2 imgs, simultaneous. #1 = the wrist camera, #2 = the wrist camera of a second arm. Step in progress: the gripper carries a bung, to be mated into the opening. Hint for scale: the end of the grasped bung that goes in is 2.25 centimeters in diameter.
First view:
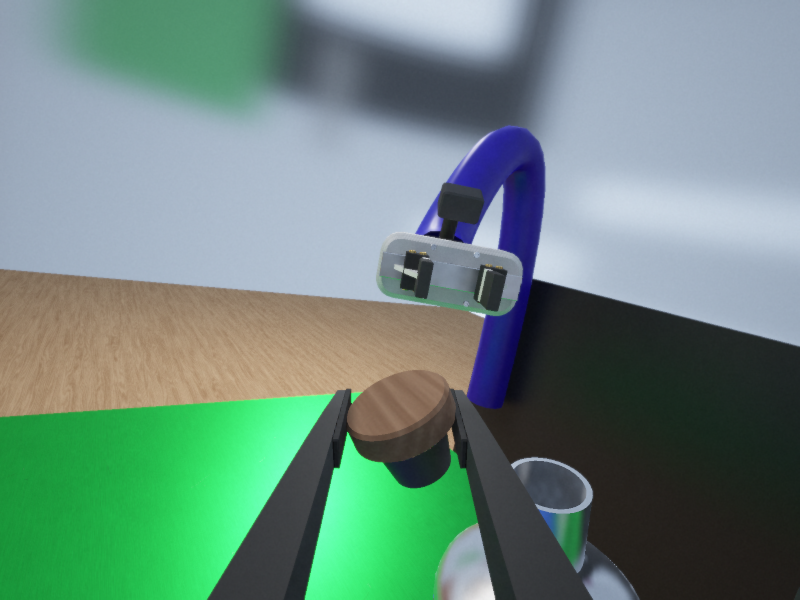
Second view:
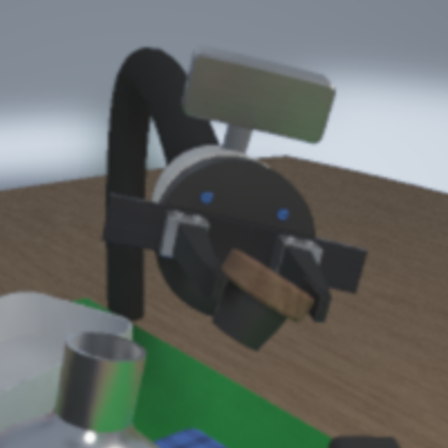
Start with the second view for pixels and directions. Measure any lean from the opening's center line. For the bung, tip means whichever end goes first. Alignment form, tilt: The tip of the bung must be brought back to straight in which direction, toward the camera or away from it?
The tip must be brought back 7° away from the camera.

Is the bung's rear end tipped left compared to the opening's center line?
No

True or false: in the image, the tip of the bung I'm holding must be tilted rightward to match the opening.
True

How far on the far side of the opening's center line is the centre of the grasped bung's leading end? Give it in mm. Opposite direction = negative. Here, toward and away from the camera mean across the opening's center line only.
8
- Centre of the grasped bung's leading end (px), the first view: [422, 464]
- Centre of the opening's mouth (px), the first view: [547, 483]
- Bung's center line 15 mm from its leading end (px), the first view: [405, 425]
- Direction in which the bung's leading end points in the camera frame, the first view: [0.34, 0.89, 0.31]
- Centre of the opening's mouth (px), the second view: [106, 346]
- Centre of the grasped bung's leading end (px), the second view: [234, 335]
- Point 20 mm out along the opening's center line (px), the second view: [117, 286]
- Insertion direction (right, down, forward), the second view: [-0.19, 0.91, 0.36]
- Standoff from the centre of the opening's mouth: 10 mm
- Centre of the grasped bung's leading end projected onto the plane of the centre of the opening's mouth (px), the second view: [227, 364]
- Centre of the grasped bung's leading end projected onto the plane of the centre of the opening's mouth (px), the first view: [421, 493]

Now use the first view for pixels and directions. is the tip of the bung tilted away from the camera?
yes

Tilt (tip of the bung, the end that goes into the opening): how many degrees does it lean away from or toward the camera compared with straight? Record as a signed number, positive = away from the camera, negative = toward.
10°
